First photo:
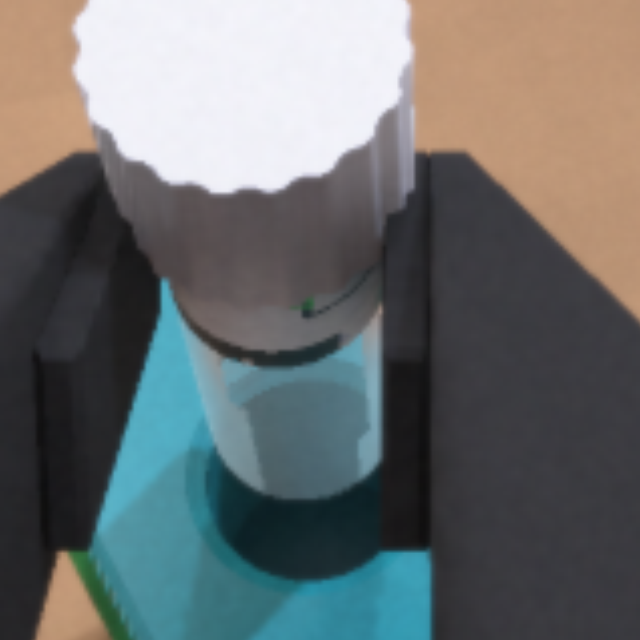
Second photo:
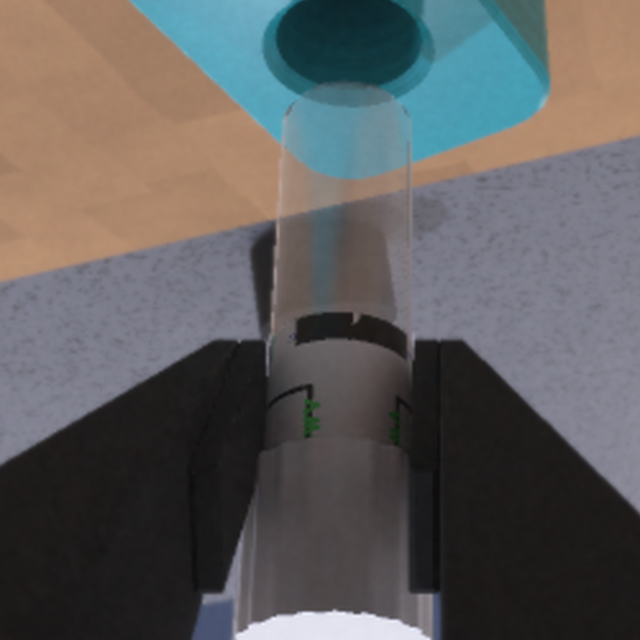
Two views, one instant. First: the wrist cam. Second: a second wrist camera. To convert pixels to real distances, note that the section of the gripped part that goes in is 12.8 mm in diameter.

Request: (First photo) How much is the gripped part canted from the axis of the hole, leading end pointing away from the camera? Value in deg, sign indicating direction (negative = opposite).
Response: 0
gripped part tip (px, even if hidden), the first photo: [304, 412]
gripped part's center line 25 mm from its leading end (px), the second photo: [341, 335]
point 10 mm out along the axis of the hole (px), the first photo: [301, 426]
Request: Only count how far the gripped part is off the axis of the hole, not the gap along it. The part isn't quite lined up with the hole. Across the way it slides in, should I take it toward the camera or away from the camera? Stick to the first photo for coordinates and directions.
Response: toward
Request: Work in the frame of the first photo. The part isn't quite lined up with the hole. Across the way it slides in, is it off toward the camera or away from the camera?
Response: away
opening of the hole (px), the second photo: [348, 51]
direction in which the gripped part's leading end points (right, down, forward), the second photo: [-0.01, -0.84, 0.54]
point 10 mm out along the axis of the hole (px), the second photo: [345, 129]
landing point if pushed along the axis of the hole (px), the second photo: [349, 64]
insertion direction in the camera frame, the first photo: [0.00, 0.45, 0.89]
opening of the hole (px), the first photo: [308, 473]
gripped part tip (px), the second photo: [348, 119]
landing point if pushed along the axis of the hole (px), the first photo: [309, 446]
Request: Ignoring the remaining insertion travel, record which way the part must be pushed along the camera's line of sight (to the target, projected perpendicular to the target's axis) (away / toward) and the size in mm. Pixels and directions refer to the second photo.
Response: Toward, 1.9 mm
